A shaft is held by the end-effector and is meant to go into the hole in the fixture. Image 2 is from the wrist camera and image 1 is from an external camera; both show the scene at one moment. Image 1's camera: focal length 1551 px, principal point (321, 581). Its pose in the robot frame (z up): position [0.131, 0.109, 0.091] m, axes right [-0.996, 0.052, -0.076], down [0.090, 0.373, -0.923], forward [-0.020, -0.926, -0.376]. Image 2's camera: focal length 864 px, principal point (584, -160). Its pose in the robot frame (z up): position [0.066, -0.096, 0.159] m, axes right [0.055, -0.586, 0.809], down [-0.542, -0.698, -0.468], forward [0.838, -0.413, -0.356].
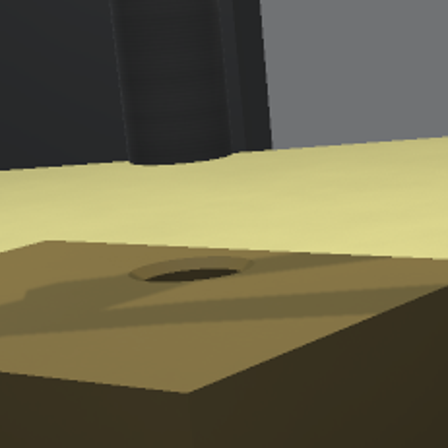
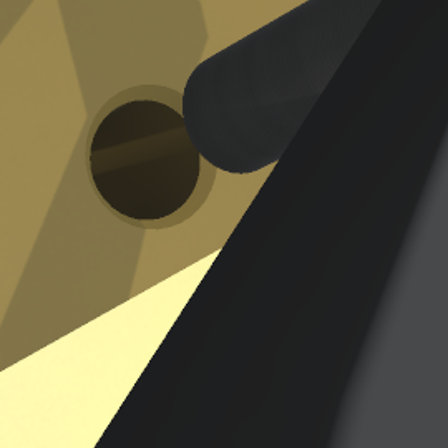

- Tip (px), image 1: (181, 157)
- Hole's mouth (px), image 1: (191, 268)
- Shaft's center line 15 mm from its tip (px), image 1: (170, 56)
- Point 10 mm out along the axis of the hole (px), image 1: (185, 205)
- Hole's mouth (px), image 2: (155, 154)
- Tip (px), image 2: (236, 111)
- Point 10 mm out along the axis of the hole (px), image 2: (201, 129)
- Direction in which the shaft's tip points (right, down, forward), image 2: [-0.81, 0.47, 0.36]
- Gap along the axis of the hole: 17.4 mm
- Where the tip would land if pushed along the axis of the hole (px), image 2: (155, 155)
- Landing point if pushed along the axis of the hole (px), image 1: (193, 268)
